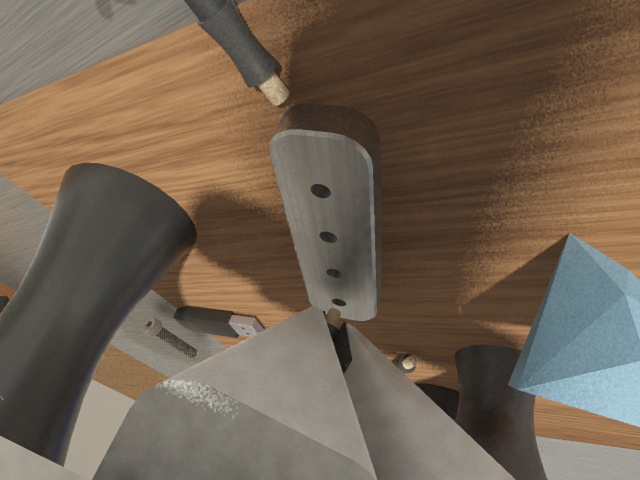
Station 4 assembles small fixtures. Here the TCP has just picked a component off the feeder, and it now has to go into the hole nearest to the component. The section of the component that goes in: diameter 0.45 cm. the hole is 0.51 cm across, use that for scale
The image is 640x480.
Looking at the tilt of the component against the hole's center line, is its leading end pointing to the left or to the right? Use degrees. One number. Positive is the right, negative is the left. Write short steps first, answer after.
Leading end at (335, 311)
10 mm back along its center line: (325, 338)
If it were straight, that would be at (327, 338)
The difference has a component of 2.5 px to the left
At about 3.1 px/mm, that's 2.5 / 3.1 = 0.8 mm
Its rear end leans asin(0.8 / 10) = 5° that way, so its leading end points to the right
Final answer: 5

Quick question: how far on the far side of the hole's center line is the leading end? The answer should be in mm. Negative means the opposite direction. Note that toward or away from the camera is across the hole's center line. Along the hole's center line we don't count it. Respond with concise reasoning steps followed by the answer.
Leading end at (335, 311), hole at (338, 302)
Gap along the axis ≈ 2.6 mm
Pushed straight in, it lands at (337, 304)
Its miss has a component of 2.3 px further from the camera
Scale that way ≈ 1.32 px/mm
Offset = 2.3 / 1.32 = 1.7 mm
Final answer: 1.7

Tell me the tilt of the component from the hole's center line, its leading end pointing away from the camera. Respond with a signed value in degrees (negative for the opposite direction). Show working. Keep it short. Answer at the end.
If it were straight, the component would be seen about 65° from end-on
It's seen about 66° from end-on
Its rear end leans 66 - 65 = 1° further from the camera, so its leading end points nearer to the camera
Final answer: -1

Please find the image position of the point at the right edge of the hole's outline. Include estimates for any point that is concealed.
(346, 304)

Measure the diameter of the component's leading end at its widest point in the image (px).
13

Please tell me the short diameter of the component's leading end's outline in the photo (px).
5

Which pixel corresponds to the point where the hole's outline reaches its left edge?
(331, 300)

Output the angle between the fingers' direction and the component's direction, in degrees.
52

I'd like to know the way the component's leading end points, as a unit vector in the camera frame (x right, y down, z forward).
[0.34, -0.78, 0.52]

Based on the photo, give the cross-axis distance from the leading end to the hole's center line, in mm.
1.8
